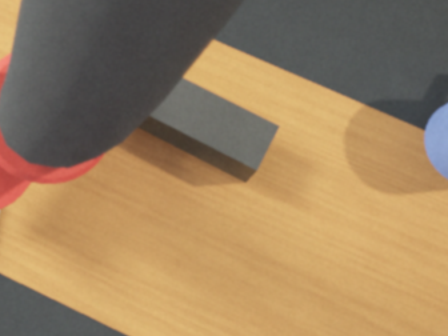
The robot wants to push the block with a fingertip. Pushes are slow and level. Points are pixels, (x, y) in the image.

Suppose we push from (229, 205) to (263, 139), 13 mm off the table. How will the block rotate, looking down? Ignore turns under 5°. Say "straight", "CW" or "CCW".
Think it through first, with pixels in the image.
In the image, it goes mostly up.
The center of mass is at (197, 123).
The push's line passes right of the center of mass.
Pushing up, right of the center of mass, turns it counterclockwise.
Answer: CCW
